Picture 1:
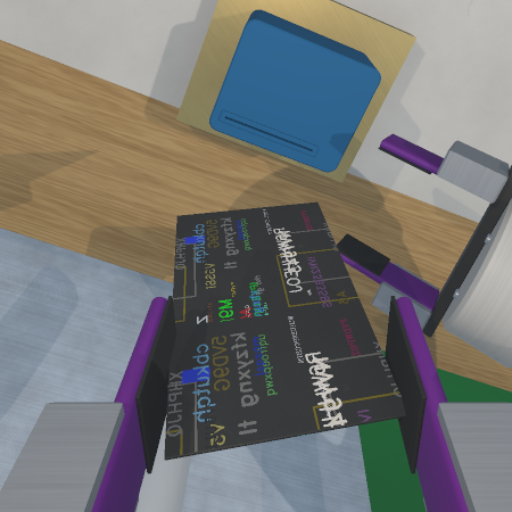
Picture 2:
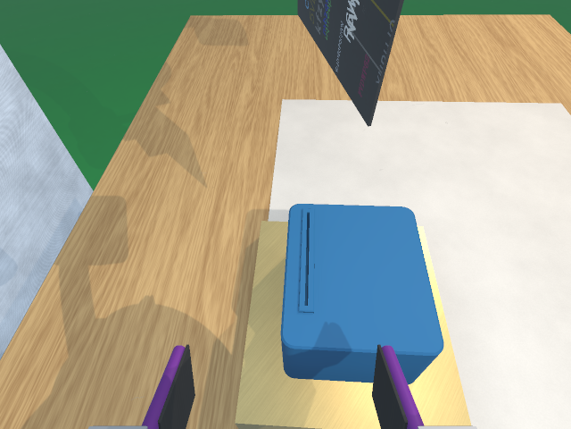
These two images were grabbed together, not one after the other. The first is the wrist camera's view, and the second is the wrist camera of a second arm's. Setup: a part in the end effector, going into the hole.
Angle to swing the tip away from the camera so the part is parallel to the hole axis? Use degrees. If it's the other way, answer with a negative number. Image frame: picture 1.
3

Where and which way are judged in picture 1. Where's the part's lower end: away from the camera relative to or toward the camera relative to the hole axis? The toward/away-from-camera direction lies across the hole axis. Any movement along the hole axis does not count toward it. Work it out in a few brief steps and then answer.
Picture 1: tip at (249, 209), hole at (269, 134)
Picture 2: tip at (329, 63), hole at (307, 254)
Let g be the gap along the axis, d the offset away from picture 1's camera, and s the offset to the right in picture 1
s ≈ -5.6 mm
In picture 1 it looks 29.3 mm out along the axis: 0.37 g + 0.93 d + 0.03 s = 29.3
In picture 2 it looks 57.5 mm out along the axis: 0.55 g - 0.25 d - 0.8 s = 57.5
Solving: g = 93.8 mm, d = -5.6 mm
=> Toward

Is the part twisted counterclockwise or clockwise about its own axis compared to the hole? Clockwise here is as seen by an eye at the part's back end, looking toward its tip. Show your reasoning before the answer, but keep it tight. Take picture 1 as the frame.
Across its tip, its midline runs from (180, 216) to (314, 203)
Matched to the hole, that would run from (184, 193) to (308, 224)
So it's rolled about 23° counterclockwise
=> Counterclockwise

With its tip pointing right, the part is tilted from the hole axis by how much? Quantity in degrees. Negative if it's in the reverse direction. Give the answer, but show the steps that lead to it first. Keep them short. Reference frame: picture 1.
Tip at (249, 209)
50 mm back along its center line: (268, 309)
If it were straight, that would be at (236, 302)
The difference has a component of 32.2 px right
At about 3.51 px/mm, that's 32.2 / 3.51 = 9.2 mm
Its back end leans asin(9.2 / 50) = 11° that way, so its tip points left
=> -11
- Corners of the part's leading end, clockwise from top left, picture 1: (180, 215), (314, 202), (314, 203), (181, 217)
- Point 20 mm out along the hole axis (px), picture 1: (268, 148)
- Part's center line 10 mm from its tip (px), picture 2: (332, 33)
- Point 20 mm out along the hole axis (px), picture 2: (308, 229)
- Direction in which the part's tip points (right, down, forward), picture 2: [0.03, 0.49, 0.87]
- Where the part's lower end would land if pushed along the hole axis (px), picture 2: (316, 242)
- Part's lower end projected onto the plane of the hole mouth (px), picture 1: (260, 123)

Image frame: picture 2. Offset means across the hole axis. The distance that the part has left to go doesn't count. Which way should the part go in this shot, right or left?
It should go left.

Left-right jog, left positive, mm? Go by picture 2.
3.9 mm
